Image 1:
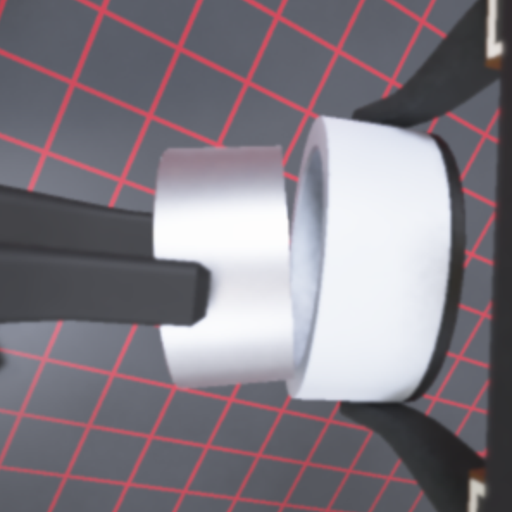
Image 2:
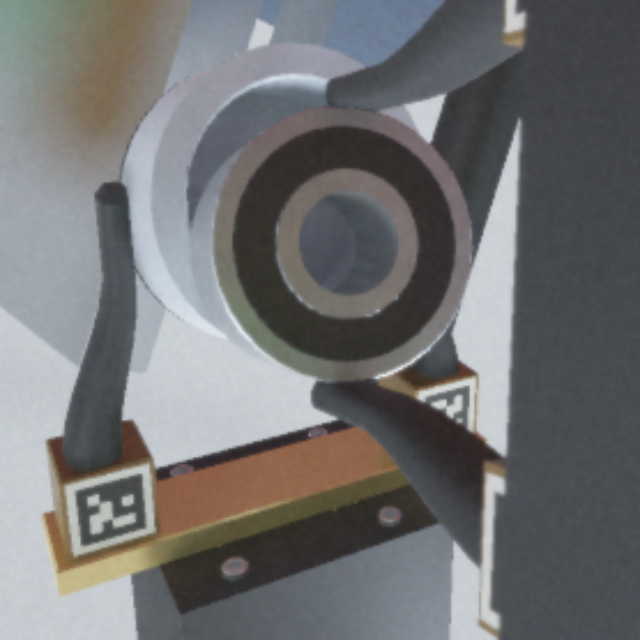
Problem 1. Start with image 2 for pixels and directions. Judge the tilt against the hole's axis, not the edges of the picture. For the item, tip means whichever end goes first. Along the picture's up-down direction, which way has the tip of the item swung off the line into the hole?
Downward

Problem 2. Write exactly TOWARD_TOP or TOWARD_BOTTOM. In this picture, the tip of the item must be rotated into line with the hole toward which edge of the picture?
TOWARD_TOP

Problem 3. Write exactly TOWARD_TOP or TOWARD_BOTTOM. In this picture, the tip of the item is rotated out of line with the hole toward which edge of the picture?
TOWARD_BOTTOM

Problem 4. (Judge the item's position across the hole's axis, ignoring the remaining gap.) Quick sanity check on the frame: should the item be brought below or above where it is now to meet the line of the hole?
Above

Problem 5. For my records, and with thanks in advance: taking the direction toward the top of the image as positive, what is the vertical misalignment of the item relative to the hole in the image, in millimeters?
-8.8 mm

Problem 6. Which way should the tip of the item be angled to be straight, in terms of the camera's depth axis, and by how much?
Toward the camera, 9°
